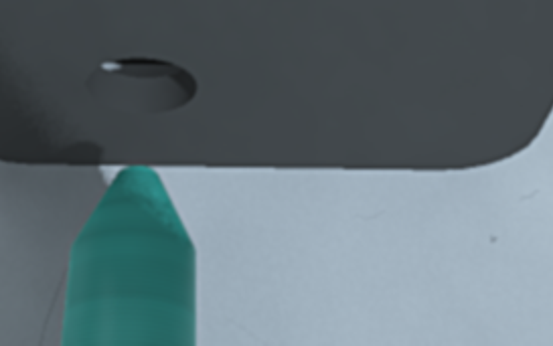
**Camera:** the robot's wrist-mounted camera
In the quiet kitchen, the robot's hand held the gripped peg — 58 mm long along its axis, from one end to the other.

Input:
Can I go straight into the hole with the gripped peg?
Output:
Yes. It's lined up and straight, so guide it straight in.
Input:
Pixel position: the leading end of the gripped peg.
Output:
(137, 174)
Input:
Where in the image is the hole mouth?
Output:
(141, 86)
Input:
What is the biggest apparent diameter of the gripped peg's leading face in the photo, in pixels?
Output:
41 px
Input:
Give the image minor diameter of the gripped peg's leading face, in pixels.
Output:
18 px
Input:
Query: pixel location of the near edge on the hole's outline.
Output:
(143, 57)
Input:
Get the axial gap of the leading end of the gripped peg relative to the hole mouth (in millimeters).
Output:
13.5 mm
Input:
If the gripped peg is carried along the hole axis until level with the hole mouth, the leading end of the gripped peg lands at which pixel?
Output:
(142, 87)
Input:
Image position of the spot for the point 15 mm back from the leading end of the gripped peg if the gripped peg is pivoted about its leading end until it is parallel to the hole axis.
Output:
(131, 290)
